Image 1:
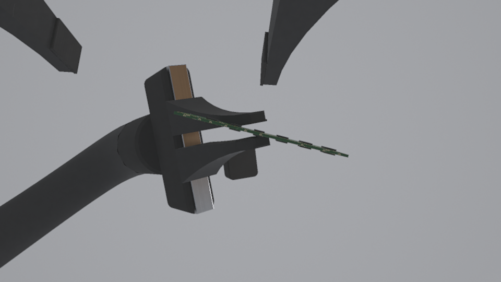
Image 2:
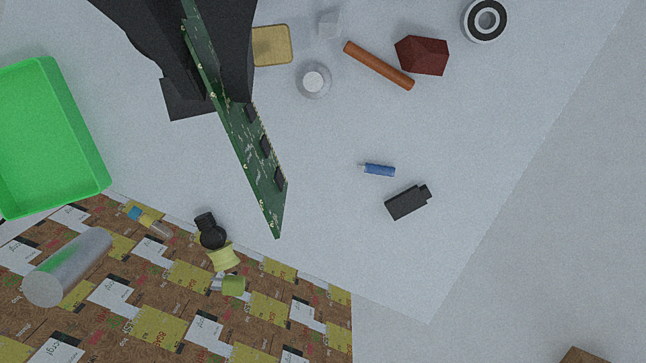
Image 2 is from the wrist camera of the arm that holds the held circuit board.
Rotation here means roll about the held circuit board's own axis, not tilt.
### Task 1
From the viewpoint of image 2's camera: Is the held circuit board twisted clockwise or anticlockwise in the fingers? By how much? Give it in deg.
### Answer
Anticlockwise, 25 deg
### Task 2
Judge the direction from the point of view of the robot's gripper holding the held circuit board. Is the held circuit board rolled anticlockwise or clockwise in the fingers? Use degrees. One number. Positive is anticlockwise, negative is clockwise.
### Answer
+25
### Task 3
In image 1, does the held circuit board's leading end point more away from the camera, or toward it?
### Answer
Toward
